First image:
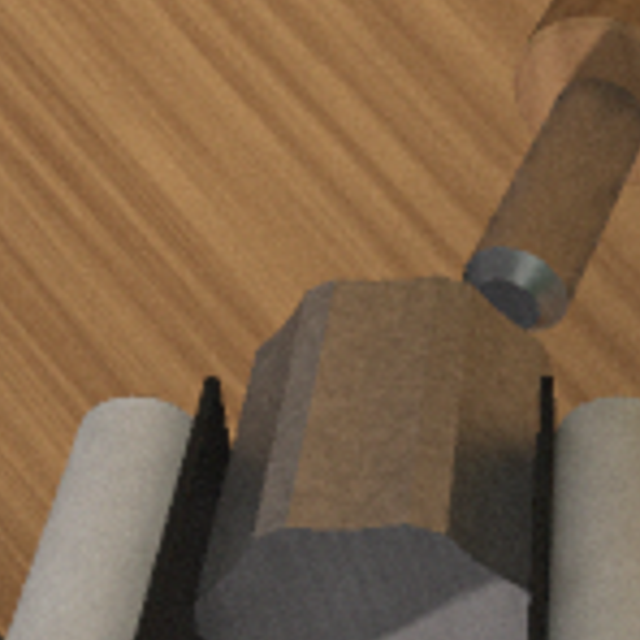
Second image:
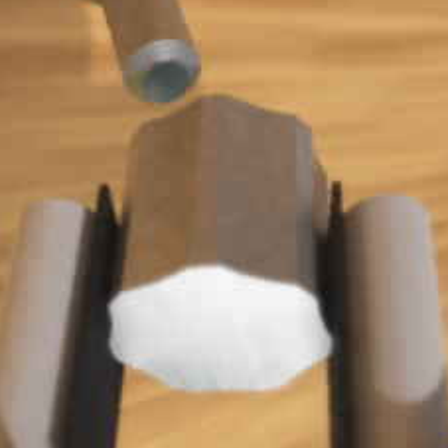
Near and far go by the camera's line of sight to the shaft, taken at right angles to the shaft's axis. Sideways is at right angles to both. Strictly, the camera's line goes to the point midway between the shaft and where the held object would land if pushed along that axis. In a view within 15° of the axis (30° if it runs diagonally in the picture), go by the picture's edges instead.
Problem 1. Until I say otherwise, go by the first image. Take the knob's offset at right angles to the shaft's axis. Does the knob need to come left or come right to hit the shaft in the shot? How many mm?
Right, 3.4 mm
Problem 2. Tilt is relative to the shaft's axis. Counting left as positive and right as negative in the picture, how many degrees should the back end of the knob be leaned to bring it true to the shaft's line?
15.5°
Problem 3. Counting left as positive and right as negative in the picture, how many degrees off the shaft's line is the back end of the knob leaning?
-15.5°
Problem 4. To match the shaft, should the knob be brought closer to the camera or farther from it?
Farther
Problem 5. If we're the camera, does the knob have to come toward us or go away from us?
away from us
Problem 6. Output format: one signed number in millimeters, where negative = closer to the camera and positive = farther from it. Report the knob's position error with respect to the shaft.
-1.0
